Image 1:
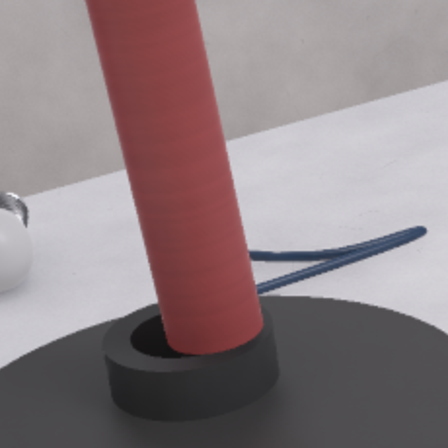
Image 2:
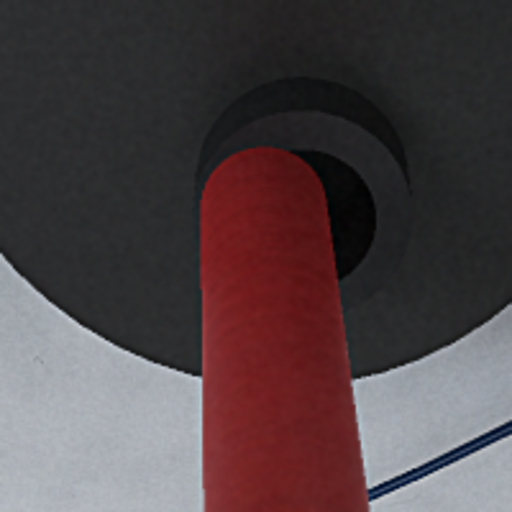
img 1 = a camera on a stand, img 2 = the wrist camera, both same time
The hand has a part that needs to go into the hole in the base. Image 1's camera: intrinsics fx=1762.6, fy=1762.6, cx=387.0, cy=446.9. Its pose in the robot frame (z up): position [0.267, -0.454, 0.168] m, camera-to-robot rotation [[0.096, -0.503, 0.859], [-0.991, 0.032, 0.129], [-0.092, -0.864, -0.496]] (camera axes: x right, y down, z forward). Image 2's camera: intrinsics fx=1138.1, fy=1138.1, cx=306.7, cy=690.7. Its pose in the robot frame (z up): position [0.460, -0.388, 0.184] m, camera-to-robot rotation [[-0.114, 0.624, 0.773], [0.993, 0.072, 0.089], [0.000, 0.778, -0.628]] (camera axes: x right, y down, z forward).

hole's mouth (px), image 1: (187, 331)
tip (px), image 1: (215, 331)
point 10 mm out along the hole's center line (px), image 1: (179, 280)
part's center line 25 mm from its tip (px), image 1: (185, 199)
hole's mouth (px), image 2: (302, 223)
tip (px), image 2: (263, 209)
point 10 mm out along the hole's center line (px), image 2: (302, 262)
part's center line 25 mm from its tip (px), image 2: (271, 314)
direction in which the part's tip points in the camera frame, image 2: [-0.06, -0.78, 0.63]
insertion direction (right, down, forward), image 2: [0.00, -0.78, 0.63]
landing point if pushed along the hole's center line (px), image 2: (264, 207)
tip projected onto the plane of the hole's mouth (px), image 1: (216, 334)

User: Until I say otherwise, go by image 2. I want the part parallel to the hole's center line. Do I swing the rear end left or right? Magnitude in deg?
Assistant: 4° left

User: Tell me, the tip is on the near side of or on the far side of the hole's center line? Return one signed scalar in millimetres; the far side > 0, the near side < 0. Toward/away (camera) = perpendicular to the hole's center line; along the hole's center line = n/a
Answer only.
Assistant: -2

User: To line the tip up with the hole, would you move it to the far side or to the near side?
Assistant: far side

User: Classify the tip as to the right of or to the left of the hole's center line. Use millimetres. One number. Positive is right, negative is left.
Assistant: -5

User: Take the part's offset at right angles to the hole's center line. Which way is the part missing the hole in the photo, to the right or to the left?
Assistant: It's missing it to the left.

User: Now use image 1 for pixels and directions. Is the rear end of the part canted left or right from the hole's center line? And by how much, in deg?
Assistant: 3° left

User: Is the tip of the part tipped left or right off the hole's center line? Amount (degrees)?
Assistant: 3° right
